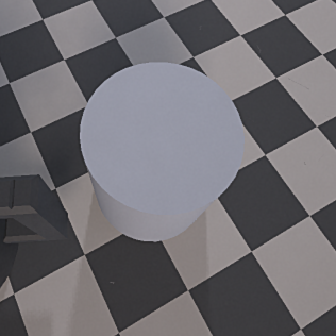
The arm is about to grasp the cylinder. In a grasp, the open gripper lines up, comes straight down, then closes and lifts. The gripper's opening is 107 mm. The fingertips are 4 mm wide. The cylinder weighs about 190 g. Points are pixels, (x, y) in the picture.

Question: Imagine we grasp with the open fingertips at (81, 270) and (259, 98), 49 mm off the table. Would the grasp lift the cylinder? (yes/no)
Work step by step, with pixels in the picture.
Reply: Way in: clear.
The fingers overlap it by 27 mm from their tips.
Width at the pads: 57 mm
Once gripped, the pads press on it about 15° from head-on.
Weight: about 190 g
Center of mass: (154, 162), 13 mm horizontally from the middle of where it's gripped
The pads can hold that.
Answer: yes
